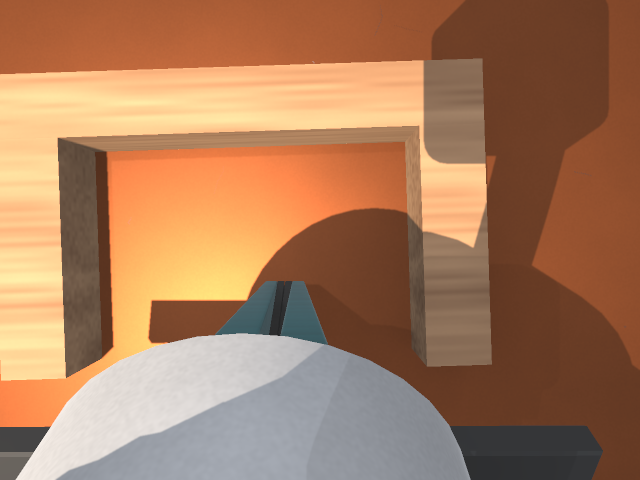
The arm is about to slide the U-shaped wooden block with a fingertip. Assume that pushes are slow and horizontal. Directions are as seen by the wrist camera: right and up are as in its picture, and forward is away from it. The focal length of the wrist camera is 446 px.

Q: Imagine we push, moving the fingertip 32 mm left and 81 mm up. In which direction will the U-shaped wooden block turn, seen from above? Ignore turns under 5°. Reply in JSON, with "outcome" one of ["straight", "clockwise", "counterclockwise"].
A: {"outcome": "straight"}

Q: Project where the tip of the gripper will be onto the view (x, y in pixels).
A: (171, 4)

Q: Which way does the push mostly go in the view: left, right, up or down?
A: up
